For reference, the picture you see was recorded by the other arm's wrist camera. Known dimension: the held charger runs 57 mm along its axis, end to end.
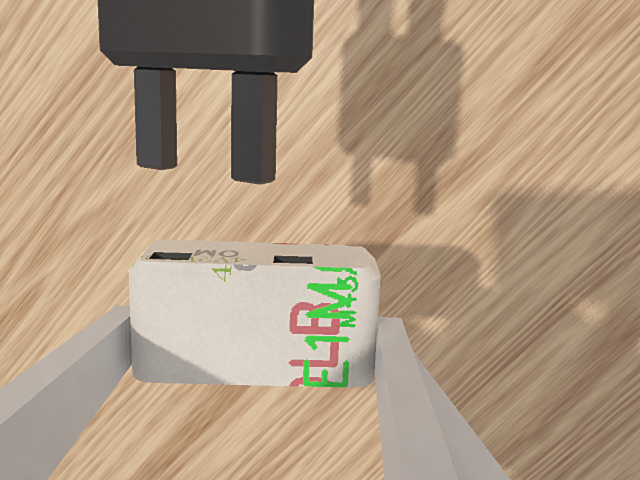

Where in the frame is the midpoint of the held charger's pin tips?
[202, 174]
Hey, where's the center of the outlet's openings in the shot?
[232, 257]
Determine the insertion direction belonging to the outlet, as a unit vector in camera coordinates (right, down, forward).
[-0.04, 0.97, 0.25]
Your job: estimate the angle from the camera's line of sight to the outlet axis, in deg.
74
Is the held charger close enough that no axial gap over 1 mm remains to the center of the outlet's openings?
No
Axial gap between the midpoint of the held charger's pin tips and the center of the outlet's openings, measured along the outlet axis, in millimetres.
14.9 mm
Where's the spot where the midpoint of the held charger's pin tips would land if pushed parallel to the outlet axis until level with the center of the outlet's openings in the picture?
[203, 256]
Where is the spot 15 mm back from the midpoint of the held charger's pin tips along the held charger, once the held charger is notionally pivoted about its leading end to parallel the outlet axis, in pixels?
[202, 87]
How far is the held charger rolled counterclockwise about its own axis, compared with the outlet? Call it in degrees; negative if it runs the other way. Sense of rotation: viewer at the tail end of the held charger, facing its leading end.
-33
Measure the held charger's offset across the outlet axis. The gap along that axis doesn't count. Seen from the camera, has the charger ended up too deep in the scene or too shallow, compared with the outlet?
Too deep
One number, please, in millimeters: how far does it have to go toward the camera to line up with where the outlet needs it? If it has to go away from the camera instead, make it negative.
+1.0 mm
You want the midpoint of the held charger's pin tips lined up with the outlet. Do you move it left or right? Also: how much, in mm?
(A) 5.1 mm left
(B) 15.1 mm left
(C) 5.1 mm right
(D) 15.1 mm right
C
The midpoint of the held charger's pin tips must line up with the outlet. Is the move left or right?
Right
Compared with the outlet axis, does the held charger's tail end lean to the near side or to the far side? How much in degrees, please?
0°
